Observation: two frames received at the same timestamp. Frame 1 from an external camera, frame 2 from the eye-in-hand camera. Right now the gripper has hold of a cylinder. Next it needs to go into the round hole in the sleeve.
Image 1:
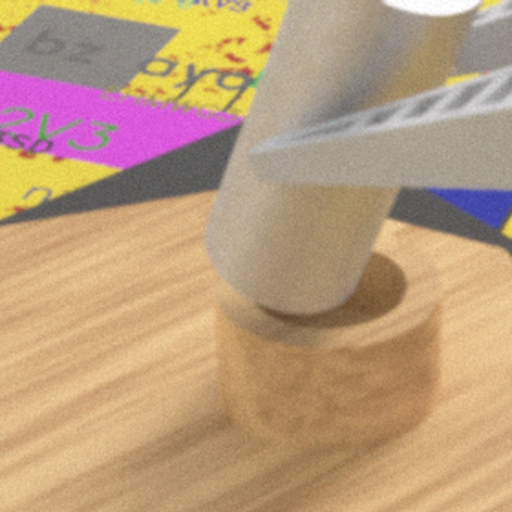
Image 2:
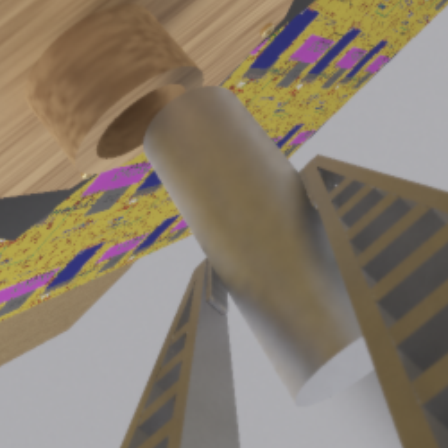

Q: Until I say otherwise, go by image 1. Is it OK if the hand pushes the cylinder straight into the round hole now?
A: No. Tilt the cylinder's back end 18° left and 13° away from the camera, pivoting on its tip. Move the cylinder 6.1 mm right and 3.7 mm away from the camera. Then push it straight in.
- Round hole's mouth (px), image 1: (328, 284)
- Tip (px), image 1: (282, 253)
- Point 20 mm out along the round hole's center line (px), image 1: (325, 159)
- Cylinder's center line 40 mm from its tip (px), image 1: (371, 35)
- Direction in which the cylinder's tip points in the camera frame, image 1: [-0.36, 0.63, 0.69]
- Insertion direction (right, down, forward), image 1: [-0.04, 0.81, 0.59]
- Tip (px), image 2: (193, 129)
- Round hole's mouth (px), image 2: (142, 122)
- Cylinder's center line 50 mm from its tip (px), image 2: (342, 341)
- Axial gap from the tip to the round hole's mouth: 7.6 mm
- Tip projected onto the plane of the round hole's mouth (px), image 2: (170, 102)
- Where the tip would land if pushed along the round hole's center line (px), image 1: (284, 300)

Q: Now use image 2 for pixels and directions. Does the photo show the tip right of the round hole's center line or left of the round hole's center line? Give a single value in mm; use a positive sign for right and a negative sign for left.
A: 7.0

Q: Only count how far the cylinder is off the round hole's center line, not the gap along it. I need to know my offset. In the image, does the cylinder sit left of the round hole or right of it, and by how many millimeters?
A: Right of it, 7.0 mm
